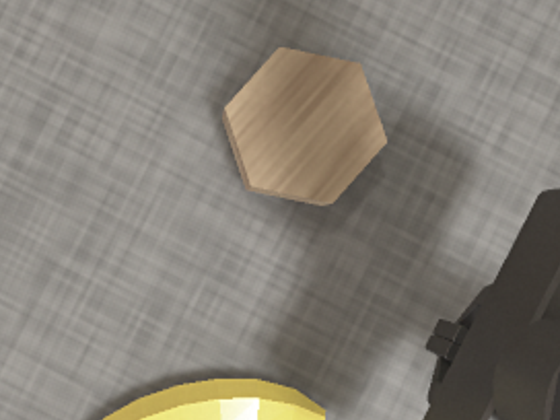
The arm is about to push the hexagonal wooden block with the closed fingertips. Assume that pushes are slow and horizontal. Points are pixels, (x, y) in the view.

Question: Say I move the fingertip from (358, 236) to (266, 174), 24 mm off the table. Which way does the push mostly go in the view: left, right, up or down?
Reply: left

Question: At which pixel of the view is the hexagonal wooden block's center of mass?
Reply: (301, 128)

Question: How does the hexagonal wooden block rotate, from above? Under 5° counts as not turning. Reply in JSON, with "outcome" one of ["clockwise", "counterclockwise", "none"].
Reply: {"outcome": "clockwise"}
